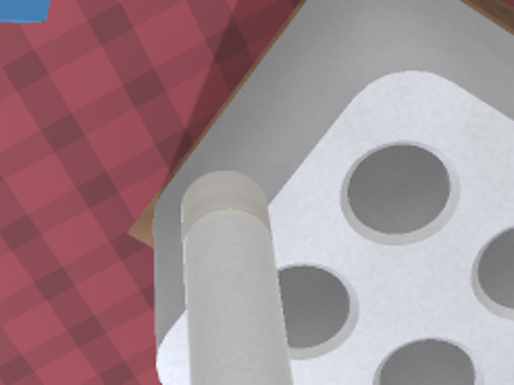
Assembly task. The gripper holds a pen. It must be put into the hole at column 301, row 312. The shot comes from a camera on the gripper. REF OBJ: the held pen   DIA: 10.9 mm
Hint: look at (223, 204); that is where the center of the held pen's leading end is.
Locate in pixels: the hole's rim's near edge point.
(296, 270)

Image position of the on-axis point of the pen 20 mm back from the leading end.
(232, 288)

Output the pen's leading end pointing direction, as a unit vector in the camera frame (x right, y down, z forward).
[0.00, -0.50, 0.87]

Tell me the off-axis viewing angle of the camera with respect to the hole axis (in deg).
33

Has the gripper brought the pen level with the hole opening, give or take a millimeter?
Yes

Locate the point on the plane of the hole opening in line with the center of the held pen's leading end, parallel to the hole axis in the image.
(223, 203)

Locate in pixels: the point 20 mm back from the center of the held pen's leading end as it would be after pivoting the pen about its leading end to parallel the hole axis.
(232, 288)

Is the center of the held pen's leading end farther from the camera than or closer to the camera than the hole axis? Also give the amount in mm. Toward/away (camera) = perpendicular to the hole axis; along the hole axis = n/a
17.8 mm closer

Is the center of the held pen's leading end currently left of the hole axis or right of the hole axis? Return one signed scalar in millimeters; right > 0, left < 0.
-8.1
